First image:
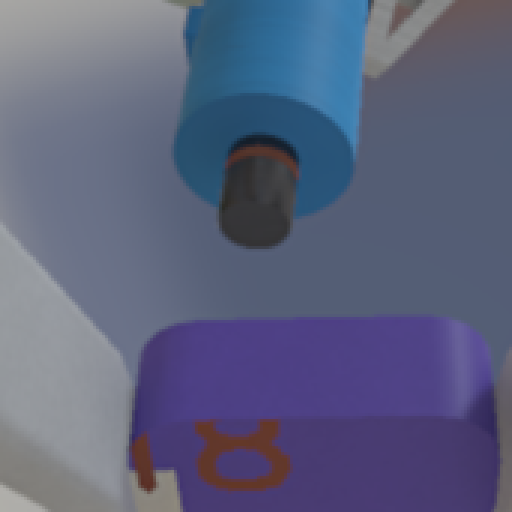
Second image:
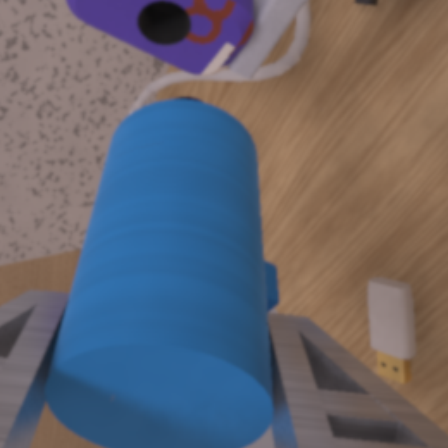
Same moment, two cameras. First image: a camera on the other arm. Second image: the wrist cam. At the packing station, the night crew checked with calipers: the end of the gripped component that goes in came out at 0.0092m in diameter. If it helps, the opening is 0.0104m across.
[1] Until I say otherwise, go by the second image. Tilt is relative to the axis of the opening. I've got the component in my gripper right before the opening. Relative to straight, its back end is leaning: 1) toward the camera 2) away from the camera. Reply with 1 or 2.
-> 1
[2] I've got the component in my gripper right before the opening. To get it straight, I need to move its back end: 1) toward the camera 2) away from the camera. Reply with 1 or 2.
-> 2
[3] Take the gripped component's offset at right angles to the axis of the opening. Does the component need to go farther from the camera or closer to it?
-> Closer to the camera, by 2 mm.
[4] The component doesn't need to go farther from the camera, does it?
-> No, it doesn't.
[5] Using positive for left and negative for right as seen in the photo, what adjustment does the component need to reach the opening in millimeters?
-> +6 mm
